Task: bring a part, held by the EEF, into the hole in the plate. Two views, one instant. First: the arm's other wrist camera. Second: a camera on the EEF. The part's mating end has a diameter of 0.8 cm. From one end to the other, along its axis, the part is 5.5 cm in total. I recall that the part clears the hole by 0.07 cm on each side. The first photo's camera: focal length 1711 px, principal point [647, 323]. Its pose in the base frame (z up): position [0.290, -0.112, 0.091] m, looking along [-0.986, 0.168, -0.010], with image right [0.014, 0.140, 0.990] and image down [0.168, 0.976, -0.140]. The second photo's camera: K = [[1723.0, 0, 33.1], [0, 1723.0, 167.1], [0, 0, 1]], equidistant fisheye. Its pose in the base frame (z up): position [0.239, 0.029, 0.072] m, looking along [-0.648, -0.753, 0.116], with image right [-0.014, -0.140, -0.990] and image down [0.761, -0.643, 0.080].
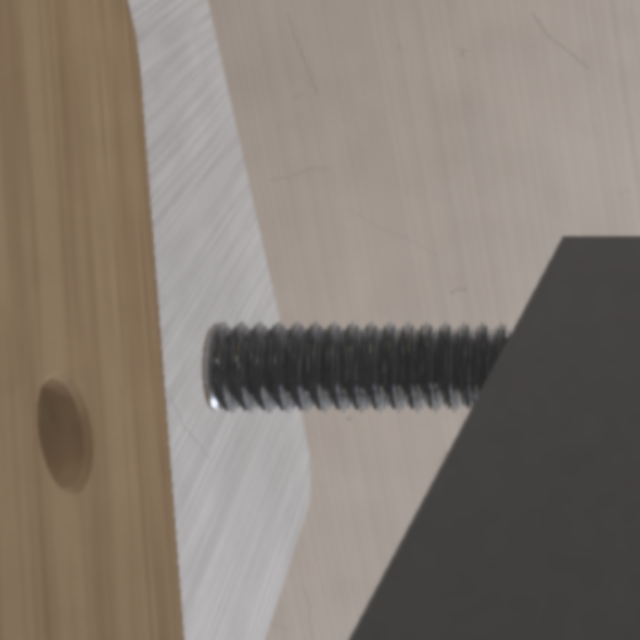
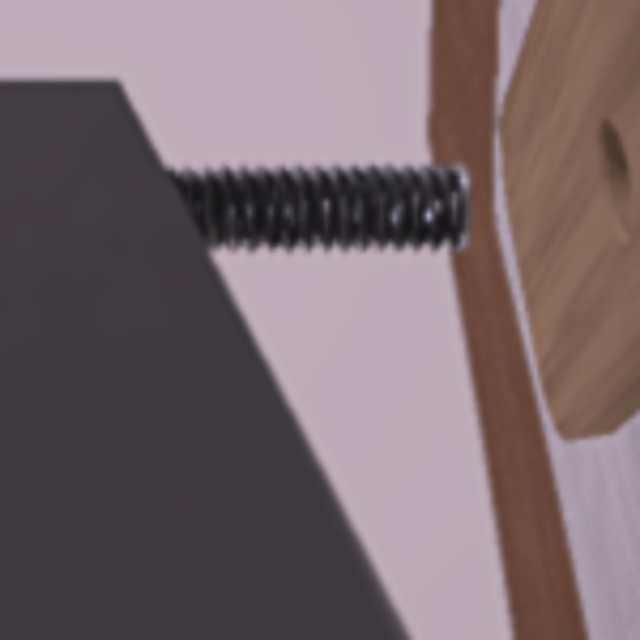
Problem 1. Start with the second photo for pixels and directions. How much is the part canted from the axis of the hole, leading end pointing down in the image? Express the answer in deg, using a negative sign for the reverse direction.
8
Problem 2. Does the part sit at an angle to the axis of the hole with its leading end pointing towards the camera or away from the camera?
Away
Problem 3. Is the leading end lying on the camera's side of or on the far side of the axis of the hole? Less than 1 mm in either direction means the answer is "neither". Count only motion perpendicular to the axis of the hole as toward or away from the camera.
Far side
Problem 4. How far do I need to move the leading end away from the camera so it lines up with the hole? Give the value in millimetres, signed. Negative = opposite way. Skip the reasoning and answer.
-3.9
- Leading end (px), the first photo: [212, 367]
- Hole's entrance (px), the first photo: [66, 432]
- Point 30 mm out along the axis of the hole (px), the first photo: [408, 378]
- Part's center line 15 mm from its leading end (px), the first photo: [388, 367]
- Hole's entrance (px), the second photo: [615, 180]
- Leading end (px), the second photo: [462, 208]
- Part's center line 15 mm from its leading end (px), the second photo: [293, 208]
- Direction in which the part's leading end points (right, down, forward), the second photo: [1.00, 0.00, 0.00]
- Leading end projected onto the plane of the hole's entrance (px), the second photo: [605, 185]
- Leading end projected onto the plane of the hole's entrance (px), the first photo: [67, 390]
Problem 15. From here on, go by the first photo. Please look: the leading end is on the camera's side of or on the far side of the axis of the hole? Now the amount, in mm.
1.6 mm to the far side
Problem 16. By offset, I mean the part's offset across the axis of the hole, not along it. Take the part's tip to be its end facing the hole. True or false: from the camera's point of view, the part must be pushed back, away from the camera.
False
